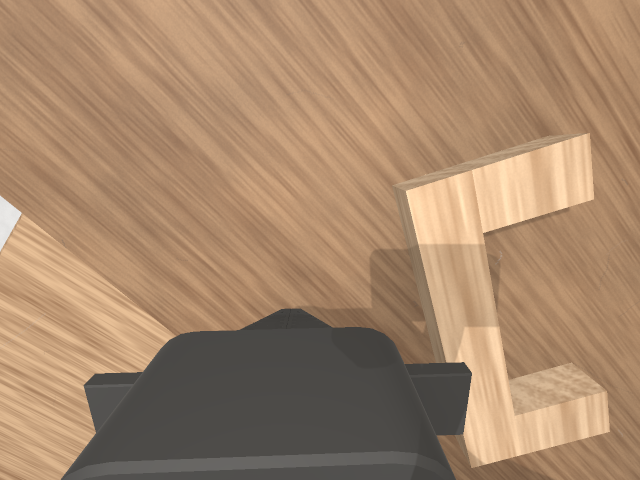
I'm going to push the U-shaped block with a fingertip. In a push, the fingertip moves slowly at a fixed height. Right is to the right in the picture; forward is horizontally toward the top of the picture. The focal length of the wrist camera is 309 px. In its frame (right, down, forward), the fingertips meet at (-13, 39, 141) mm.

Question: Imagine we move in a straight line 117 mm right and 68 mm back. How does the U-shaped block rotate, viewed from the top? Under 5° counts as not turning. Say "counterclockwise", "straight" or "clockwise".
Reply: counterclockwise

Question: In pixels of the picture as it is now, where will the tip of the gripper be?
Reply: (518, 436)

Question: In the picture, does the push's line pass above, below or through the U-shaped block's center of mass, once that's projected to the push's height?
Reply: Below it

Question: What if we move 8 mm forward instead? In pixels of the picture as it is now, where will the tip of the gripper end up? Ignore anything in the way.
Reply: (291, 309)

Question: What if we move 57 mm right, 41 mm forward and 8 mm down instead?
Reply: (418, 232)
